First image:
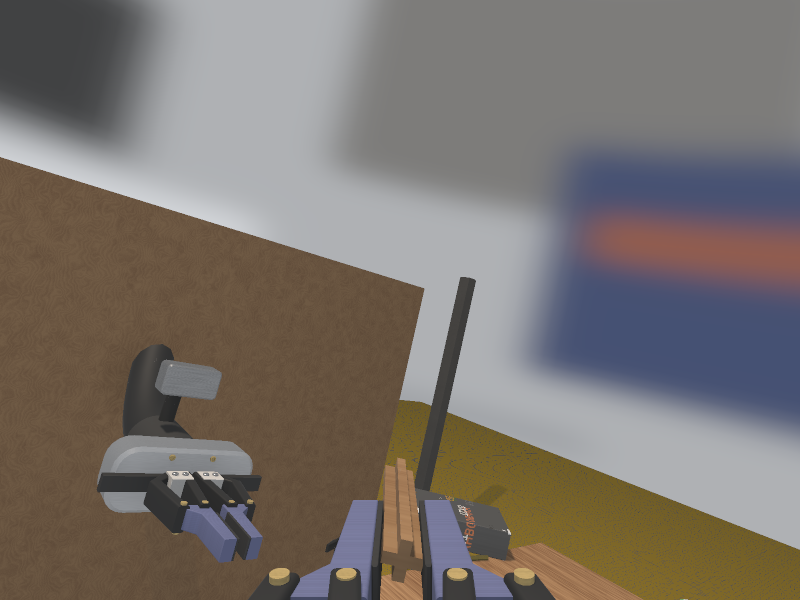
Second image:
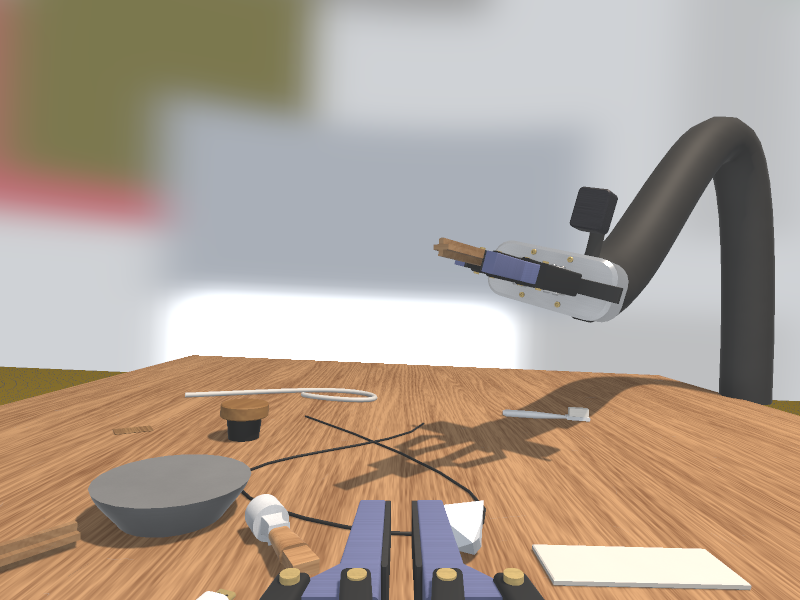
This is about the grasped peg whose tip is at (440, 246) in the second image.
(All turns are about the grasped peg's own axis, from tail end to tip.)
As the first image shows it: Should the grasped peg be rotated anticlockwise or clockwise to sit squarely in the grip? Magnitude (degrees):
13 deg anticlockwise
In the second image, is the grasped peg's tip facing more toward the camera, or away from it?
toward
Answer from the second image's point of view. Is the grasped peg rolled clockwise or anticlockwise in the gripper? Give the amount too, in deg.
13 deg anticlockwise
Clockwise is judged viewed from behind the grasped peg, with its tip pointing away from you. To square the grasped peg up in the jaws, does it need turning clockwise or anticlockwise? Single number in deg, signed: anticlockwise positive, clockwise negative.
13
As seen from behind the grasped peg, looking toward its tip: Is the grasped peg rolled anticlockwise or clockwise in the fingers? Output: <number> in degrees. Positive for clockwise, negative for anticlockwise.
13
